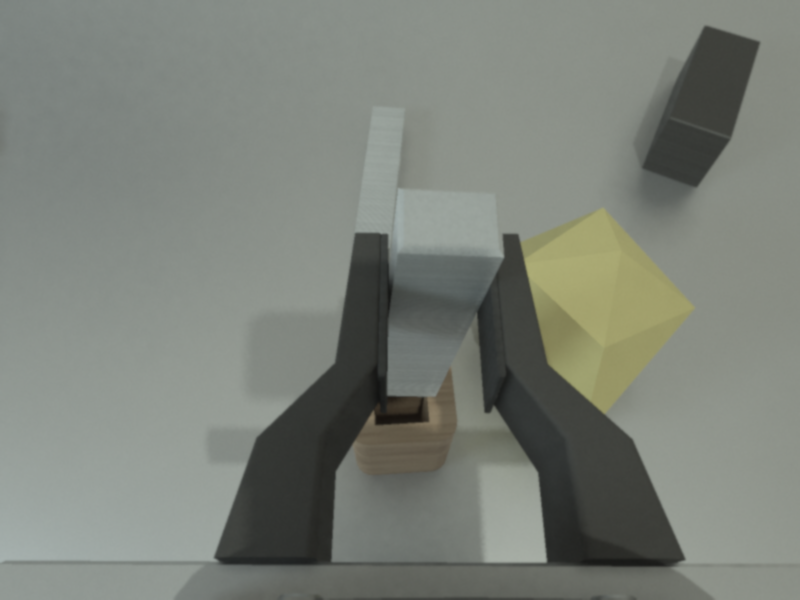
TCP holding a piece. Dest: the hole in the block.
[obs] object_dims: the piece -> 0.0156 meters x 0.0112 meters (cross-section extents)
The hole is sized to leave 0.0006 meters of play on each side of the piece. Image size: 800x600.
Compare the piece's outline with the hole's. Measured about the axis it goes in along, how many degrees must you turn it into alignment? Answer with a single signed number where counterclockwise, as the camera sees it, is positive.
+4 degrees
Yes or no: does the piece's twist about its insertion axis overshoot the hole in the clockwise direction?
Yes
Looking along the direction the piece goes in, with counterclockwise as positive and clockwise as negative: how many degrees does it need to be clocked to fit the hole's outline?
4°
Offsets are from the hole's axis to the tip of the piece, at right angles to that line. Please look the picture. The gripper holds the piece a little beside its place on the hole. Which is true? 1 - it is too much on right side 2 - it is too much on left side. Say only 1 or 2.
1
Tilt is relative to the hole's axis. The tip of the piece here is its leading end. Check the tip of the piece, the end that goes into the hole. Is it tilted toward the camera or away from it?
Away from it
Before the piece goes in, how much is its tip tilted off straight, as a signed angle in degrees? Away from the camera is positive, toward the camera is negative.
+5°
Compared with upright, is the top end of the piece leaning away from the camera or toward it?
toward
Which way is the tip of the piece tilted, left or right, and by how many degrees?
Left, 4 degrees
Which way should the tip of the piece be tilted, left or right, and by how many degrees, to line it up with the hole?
Right, 4 degrees
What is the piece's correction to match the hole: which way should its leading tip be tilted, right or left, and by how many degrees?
Right, 4 degrees
